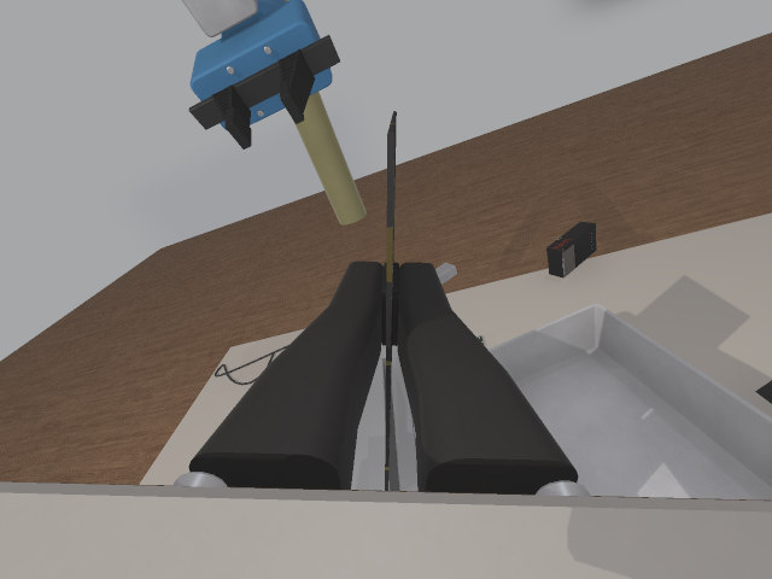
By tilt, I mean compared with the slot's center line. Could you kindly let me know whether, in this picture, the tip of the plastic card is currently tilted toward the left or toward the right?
The tip is tilted toward the left.
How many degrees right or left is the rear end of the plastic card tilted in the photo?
10° right.
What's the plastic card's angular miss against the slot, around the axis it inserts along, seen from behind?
4 degrees clockwise
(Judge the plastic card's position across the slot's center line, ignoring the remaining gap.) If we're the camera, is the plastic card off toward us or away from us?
toward us
